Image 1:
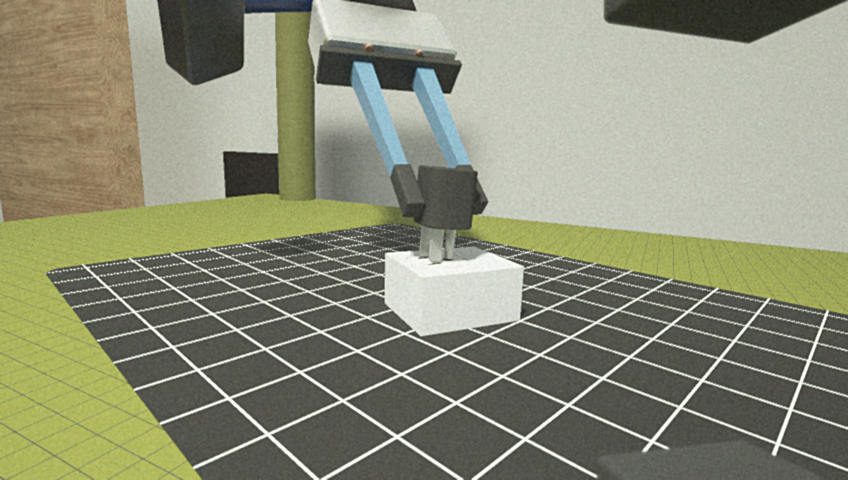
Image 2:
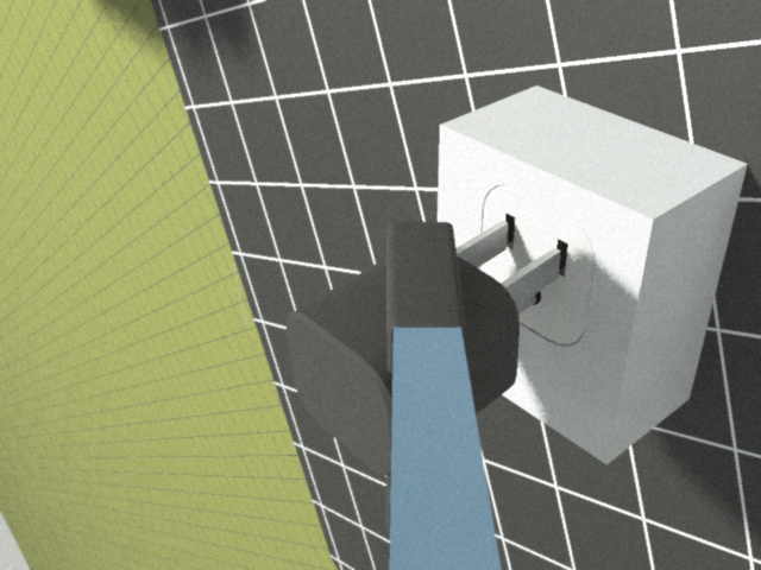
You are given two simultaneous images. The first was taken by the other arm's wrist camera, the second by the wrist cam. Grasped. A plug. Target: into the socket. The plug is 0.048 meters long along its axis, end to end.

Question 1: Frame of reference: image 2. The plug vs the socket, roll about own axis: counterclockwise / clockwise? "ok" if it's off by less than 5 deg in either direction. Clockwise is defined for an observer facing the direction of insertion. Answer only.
ok
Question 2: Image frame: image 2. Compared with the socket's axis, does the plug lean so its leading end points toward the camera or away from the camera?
Toward
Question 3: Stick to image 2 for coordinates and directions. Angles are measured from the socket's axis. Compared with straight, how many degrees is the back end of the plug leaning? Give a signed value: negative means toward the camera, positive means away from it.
+3°
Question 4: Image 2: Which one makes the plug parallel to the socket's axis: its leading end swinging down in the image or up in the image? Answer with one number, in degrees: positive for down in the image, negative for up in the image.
+3
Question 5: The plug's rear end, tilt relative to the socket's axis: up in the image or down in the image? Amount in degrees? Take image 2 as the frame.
Down, 3 deg
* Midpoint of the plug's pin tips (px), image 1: (438, 259)
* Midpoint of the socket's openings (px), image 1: (437, 260)
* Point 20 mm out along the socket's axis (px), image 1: (439, 223)
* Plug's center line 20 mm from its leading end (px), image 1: (442, 221)
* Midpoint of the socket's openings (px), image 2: (532, 266)
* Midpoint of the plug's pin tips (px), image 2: (529, 269)
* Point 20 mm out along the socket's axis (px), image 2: (458, 308)
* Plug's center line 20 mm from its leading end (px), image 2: (456, 318)
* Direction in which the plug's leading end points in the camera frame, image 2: [0.75, -0.45, 0.49]
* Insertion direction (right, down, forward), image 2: [0.75, -0.39, 0.53]
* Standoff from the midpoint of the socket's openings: 0.7 mm
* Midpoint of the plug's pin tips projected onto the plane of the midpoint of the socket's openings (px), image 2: (532, 267)
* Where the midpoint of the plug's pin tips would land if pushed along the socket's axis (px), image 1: (438, 260)
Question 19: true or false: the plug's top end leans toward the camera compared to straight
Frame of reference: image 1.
false
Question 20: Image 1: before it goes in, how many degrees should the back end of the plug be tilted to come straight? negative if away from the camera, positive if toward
+2°
